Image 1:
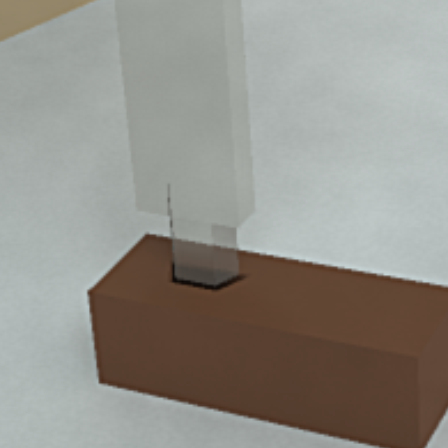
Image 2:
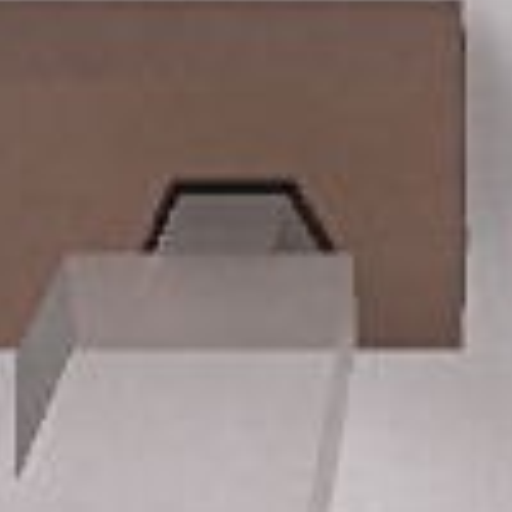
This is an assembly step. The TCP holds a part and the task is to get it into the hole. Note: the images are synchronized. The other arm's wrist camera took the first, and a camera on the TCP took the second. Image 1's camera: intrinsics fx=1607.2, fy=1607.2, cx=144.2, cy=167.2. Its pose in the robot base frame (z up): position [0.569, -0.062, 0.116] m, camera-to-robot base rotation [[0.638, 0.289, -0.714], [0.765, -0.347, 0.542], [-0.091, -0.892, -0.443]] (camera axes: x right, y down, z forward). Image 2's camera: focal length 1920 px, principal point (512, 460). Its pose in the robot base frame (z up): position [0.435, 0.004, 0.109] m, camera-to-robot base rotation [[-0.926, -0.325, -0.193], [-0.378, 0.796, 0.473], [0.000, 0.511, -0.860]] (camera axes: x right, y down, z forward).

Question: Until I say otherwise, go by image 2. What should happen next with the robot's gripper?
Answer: It's lined up and straight, so guide it straight in.
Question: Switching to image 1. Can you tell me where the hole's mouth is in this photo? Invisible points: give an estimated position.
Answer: (201, 276)
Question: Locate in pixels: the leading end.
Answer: (201, 275)
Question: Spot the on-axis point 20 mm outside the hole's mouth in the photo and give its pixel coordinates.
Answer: (189, 133)
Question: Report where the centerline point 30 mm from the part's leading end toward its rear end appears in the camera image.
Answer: (182, 55)
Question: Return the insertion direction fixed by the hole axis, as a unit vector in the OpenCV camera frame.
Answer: [0.09, 0.89, 0.44]
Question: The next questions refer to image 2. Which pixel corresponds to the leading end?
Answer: (236, 221)
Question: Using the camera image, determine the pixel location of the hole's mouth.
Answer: (236, 220)
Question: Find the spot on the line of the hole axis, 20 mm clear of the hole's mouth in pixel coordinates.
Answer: (181, 400)
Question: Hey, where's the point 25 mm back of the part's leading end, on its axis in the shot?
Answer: (163, 458)
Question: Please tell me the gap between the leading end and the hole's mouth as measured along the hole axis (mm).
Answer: 0.2 mm
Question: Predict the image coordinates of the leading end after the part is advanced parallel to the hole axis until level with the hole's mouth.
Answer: (236, 220)
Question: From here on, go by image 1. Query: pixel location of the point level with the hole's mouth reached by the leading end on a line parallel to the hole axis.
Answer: (201, 276)
